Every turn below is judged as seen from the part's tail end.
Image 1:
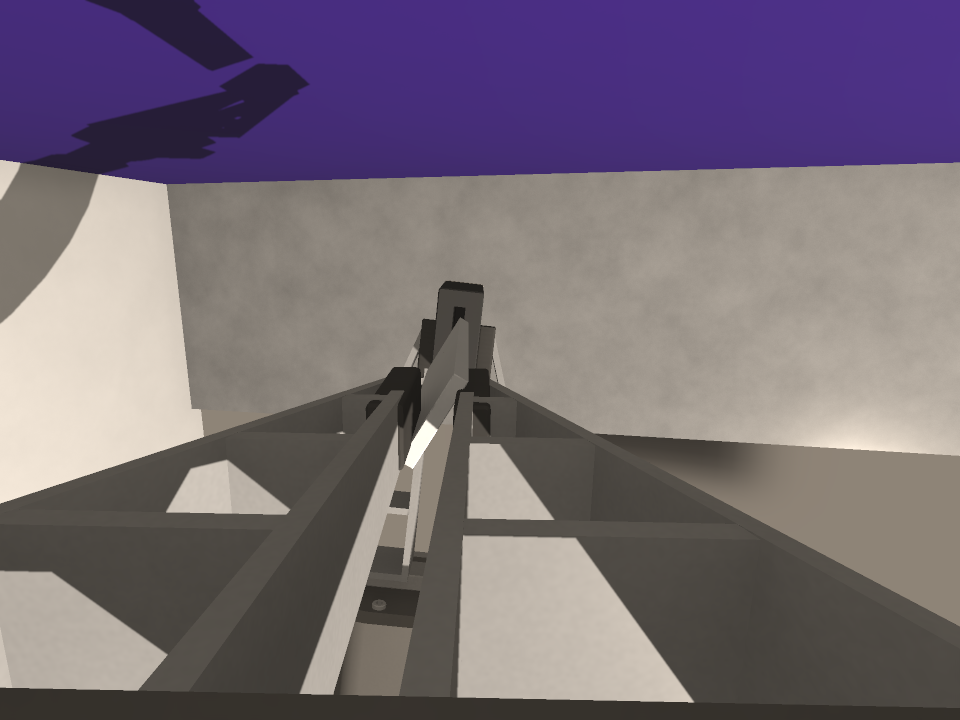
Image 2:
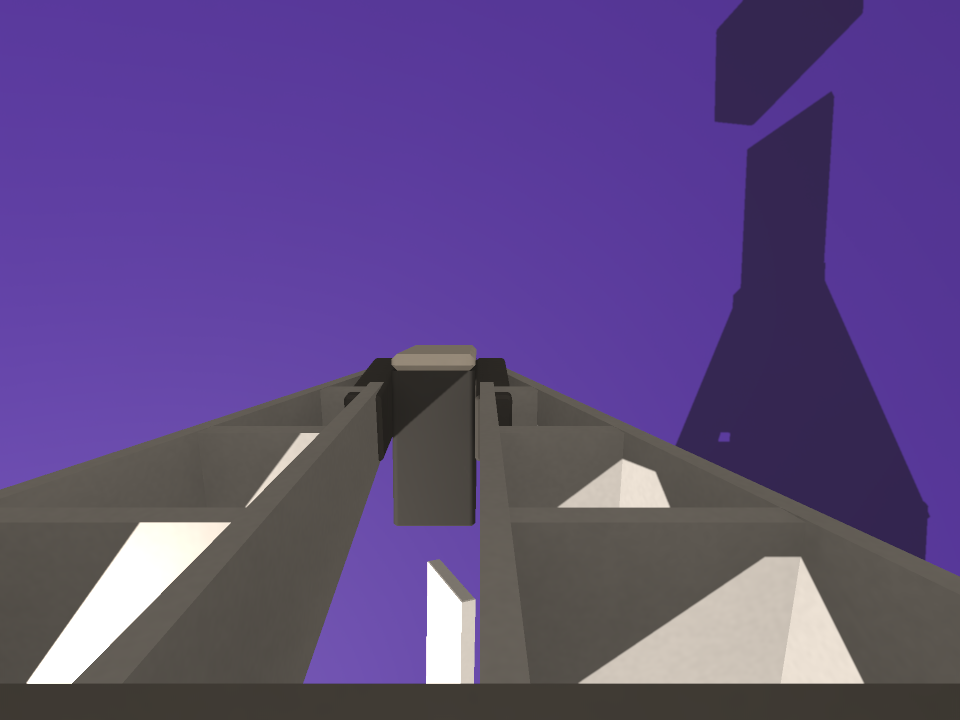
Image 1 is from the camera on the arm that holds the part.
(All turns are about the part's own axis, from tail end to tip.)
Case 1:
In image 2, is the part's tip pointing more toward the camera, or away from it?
toward
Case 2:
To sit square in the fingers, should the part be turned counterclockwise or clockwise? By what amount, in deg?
counterclockwise, 31°
